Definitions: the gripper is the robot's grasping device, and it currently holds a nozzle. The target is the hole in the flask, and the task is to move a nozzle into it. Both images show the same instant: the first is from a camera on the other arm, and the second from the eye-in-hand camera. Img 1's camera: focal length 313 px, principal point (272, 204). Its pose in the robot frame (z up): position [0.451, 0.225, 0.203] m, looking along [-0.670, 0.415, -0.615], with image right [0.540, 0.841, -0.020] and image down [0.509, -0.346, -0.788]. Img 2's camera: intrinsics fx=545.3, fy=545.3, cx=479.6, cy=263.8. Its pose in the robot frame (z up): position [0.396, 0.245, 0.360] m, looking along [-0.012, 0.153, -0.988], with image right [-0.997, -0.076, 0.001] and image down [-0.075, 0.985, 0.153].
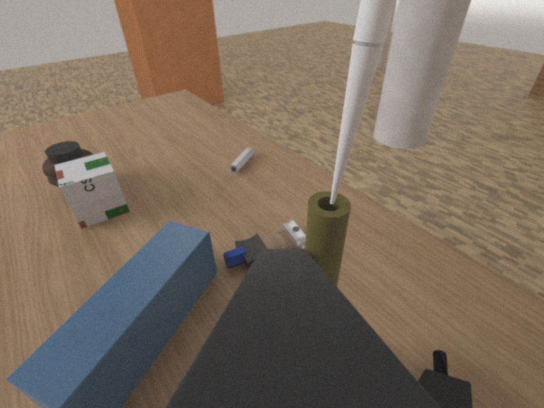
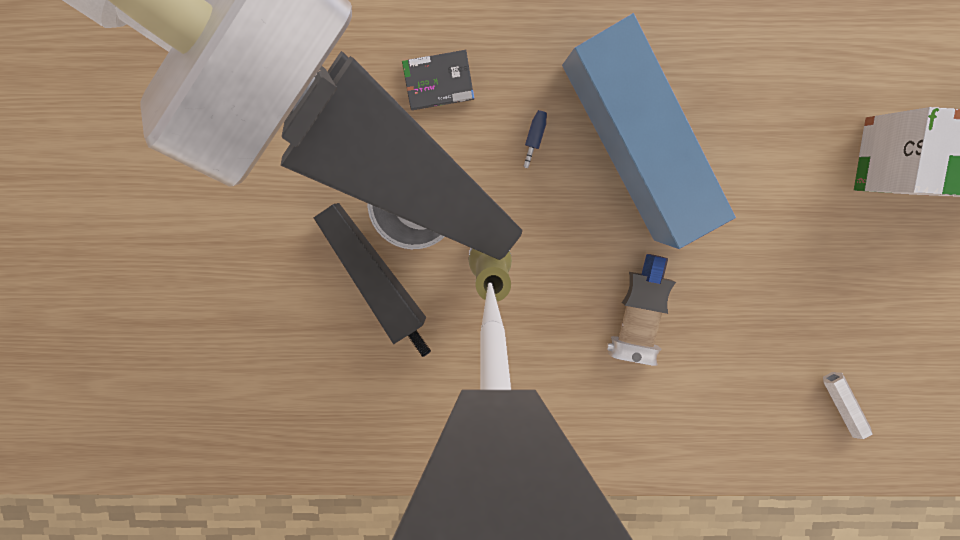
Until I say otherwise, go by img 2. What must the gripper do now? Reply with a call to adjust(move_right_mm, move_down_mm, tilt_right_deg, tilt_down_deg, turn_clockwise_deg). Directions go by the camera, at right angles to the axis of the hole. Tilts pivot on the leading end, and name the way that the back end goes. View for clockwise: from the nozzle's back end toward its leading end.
adjust(1.5, 0.2, 0, -7, 0)
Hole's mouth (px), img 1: (329, 203)
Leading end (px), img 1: (332, 203)
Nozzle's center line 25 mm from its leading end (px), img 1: (347, 135)
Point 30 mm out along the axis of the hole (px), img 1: (338, 123)
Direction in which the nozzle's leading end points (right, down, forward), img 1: [-0.08, 0.83, 0.55]
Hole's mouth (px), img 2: (493, 284)
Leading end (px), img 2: (489, 284)
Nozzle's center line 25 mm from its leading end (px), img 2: (491, 305)
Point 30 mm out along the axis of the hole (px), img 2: (495, 300)
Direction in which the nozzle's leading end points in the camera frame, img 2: [0.00, -0.28, 0.96]
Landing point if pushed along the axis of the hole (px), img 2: (489, 284)
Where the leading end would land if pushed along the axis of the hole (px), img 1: (331, 205)

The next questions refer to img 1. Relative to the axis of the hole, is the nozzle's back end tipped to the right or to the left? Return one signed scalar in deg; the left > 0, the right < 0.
-5
